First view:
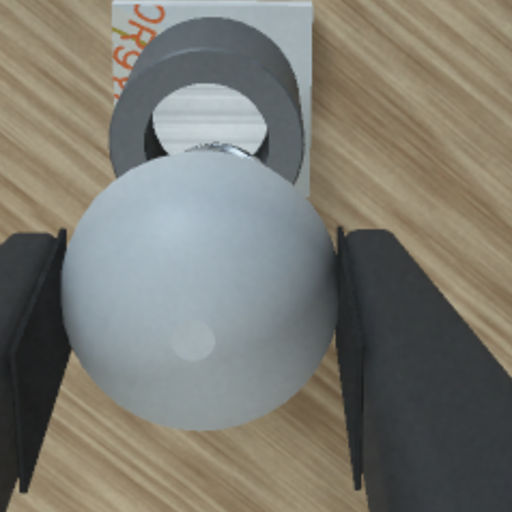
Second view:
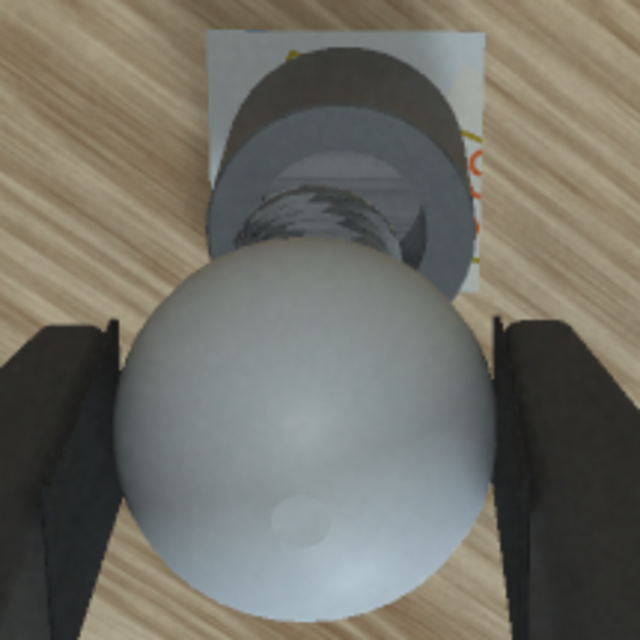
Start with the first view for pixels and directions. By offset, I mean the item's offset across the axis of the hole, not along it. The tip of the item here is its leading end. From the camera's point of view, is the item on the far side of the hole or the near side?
The far side

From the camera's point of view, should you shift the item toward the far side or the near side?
The near side

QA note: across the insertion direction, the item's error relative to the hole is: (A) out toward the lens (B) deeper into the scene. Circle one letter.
B

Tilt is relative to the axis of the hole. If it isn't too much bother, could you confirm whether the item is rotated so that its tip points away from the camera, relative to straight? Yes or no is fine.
Yes

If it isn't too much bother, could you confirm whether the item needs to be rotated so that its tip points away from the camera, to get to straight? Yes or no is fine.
No

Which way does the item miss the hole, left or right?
right

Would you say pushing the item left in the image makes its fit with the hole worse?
No
